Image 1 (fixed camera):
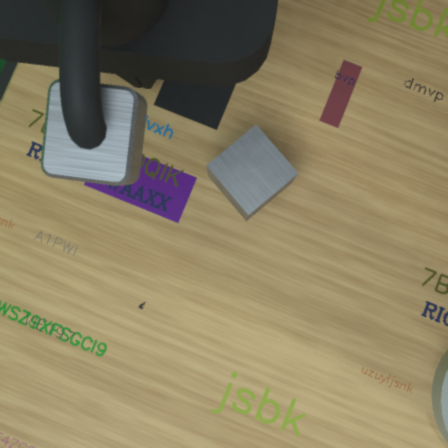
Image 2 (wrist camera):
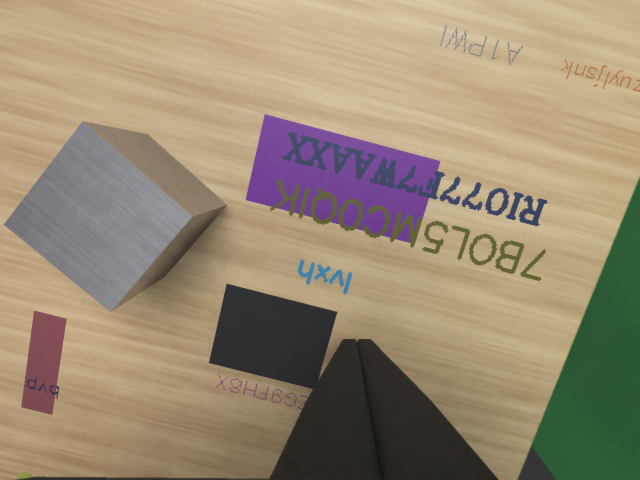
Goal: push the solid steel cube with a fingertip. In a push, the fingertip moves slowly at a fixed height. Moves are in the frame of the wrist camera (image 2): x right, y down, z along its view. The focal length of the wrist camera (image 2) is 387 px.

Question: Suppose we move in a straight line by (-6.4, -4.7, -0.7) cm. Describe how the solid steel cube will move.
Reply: It slides along with almost no turn.

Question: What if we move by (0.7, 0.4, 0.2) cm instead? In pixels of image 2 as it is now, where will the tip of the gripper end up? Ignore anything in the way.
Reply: (373, 364)

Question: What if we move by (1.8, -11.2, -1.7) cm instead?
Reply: (417, 25)

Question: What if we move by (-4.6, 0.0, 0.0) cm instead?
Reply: (230, 355)
